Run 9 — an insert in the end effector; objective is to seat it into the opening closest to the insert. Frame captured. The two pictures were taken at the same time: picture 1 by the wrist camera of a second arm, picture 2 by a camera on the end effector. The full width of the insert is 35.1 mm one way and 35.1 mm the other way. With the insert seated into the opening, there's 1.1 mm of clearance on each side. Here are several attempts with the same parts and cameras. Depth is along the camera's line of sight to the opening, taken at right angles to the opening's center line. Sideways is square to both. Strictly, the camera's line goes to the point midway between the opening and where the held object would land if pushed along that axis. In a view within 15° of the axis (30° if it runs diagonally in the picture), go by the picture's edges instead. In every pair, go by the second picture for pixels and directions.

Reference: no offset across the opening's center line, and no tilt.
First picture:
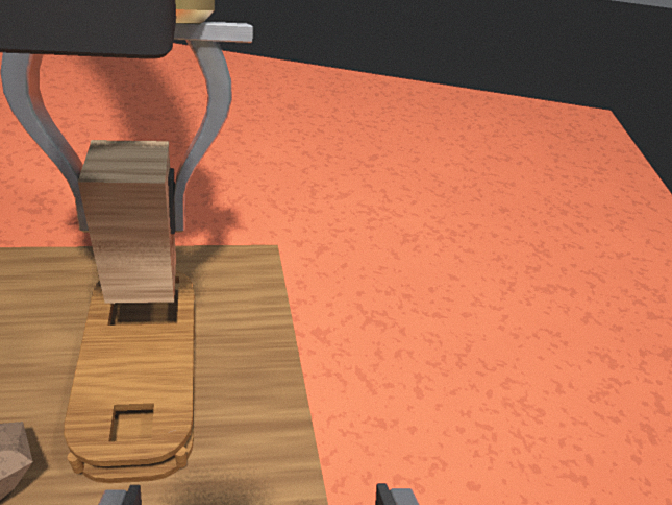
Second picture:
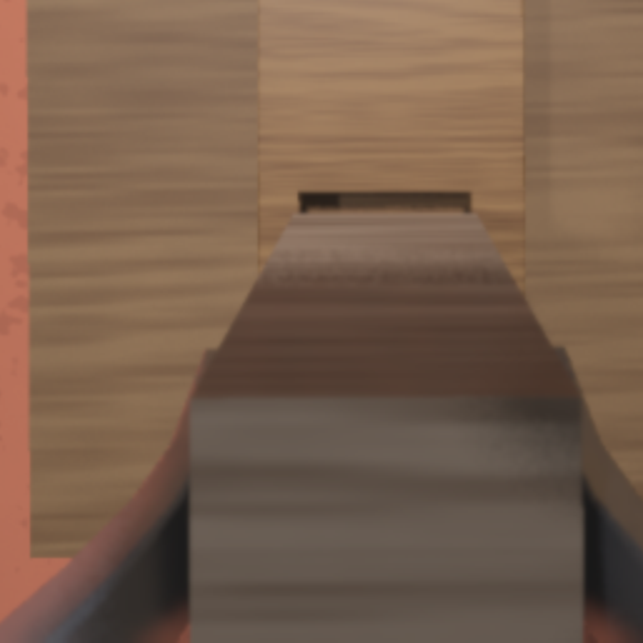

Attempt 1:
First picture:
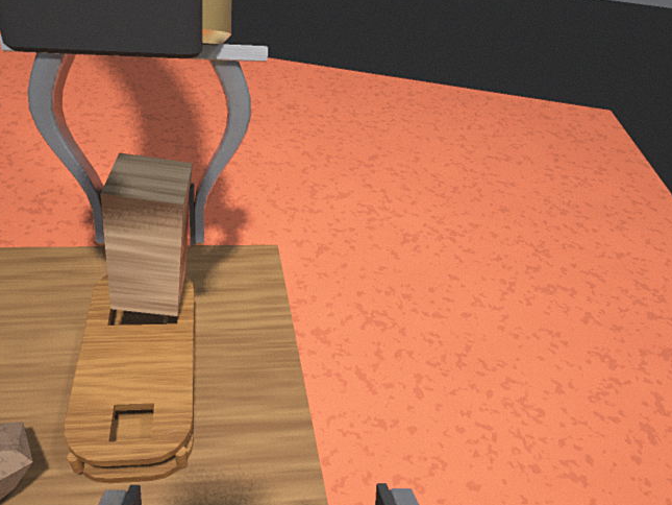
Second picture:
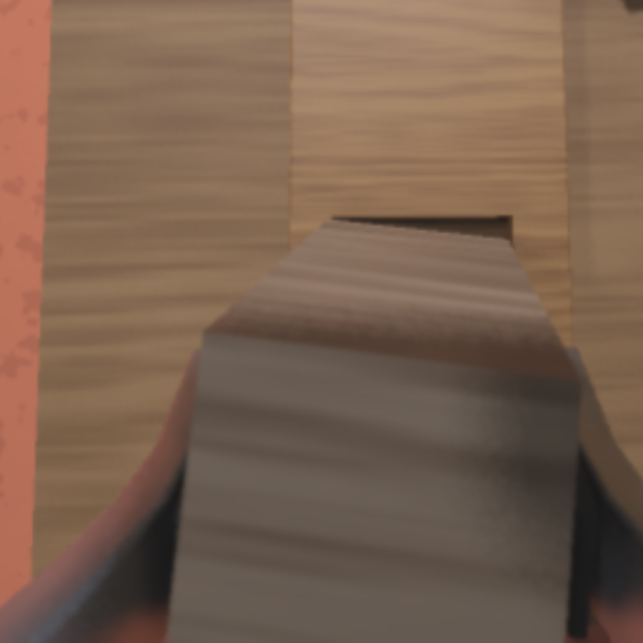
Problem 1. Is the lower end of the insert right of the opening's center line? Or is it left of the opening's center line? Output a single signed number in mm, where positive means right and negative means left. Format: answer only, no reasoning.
-3.3

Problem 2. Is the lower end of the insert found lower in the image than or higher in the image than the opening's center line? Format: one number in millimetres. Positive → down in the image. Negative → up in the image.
0.3

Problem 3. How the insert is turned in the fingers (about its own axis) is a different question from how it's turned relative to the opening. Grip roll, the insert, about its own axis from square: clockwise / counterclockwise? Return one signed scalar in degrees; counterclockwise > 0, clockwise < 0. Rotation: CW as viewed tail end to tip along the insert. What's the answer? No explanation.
-6

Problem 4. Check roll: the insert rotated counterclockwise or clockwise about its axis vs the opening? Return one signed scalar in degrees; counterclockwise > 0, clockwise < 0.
-6

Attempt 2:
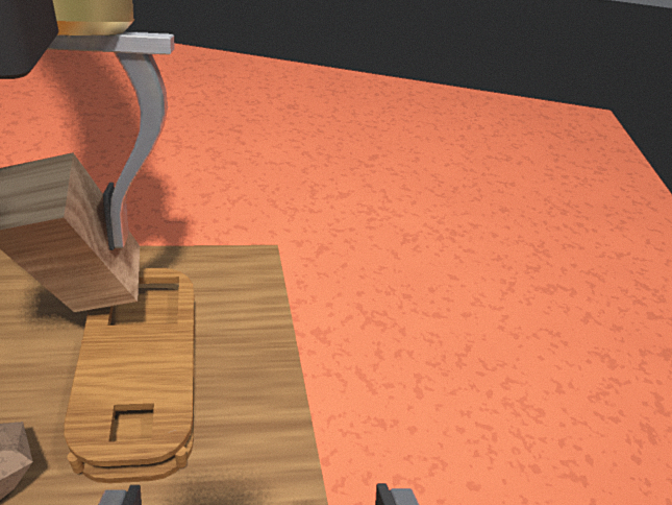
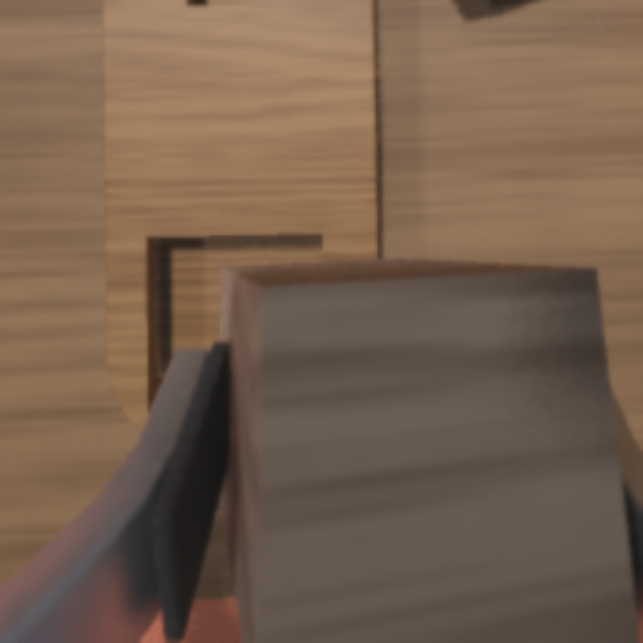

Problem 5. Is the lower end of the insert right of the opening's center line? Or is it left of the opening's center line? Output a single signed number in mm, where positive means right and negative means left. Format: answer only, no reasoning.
17.4

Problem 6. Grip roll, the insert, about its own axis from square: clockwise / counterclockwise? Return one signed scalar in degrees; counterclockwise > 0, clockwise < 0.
2

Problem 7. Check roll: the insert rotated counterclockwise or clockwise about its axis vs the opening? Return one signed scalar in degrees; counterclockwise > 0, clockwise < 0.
-1

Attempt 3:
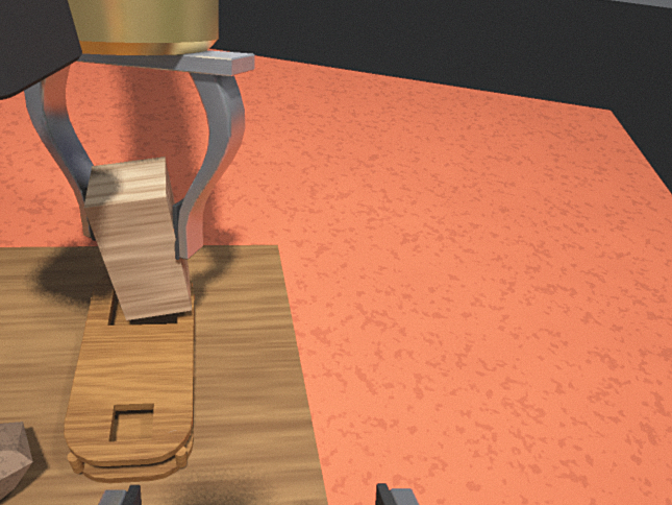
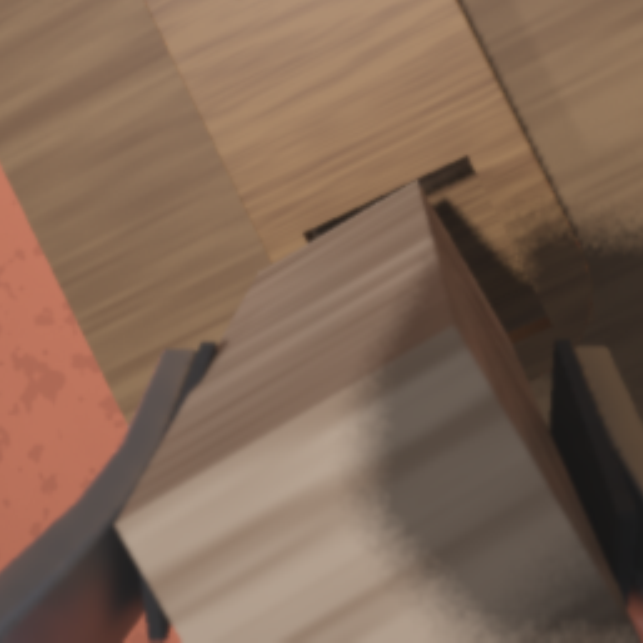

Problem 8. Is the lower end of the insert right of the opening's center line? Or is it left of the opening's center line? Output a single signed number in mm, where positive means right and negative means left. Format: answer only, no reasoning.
-6.5

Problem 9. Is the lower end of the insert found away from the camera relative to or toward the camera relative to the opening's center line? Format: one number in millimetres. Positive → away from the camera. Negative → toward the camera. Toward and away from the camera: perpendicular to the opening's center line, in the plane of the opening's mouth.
4.9

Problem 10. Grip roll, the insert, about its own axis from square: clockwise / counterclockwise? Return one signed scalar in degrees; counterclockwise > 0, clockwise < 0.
30

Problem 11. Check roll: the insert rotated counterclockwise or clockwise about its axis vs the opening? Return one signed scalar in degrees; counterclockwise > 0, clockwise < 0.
4
